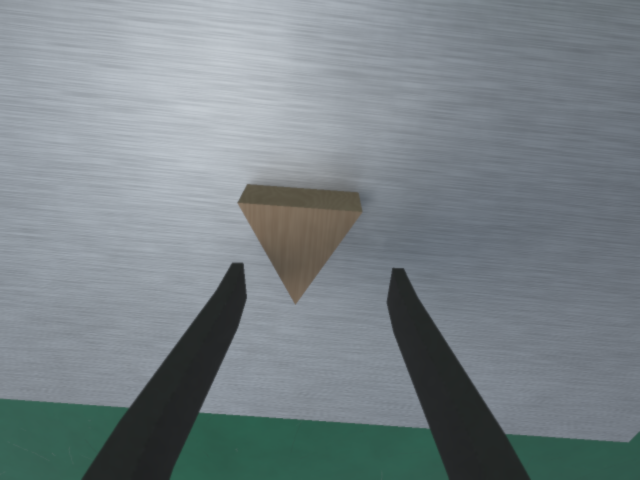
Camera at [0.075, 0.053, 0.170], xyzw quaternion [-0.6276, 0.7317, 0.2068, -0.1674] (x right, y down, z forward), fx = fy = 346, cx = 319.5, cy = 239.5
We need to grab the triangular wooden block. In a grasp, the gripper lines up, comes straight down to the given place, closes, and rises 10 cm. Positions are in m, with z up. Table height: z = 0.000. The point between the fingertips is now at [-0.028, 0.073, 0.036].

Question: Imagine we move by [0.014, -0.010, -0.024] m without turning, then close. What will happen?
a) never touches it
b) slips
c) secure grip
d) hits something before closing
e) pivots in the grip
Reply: d

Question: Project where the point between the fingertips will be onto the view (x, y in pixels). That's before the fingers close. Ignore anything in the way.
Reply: [333, 231]

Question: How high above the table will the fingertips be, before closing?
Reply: 0.012 m
